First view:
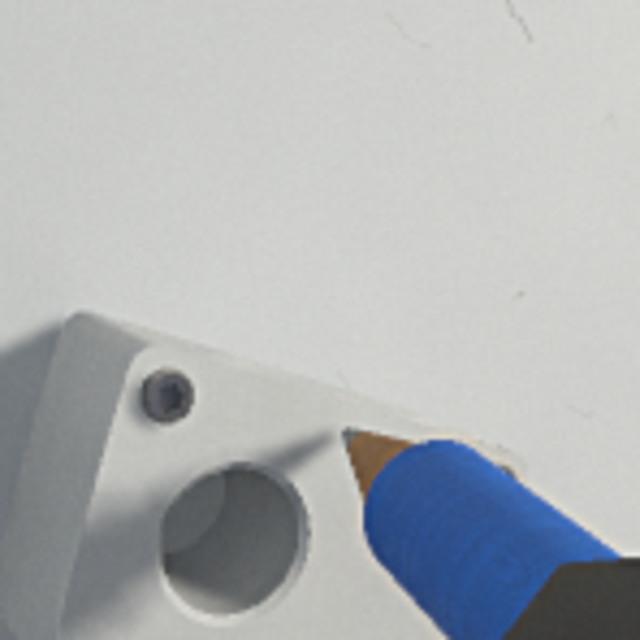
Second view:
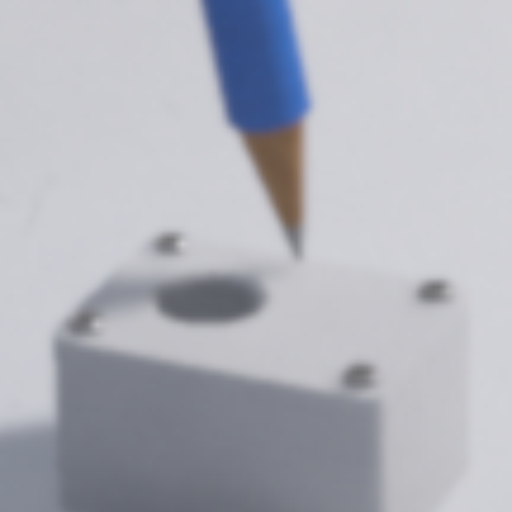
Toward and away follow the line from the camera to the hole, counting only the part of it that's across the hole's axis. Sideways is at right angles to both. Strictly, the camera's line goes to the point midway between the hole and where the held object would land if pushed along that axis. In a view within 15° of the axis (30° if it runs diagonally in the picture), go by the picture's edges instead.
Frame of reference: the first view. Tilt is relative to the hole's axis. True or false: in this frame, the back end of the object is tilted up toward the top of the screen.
False

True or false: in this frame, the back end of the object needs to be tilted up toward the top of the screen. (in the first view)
True

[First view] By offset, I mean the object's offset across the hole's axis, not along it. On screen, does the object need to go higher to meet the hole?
No

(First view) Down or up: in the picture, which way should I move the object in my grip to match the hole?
down

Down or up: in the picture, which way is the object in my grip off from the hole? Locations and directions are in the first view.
up

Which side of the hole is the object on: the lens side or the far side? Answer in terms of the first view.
the far side

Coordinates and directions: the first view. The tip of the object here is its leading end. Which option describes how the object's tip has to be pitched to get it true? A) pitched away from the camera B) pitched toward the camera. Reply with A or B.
B
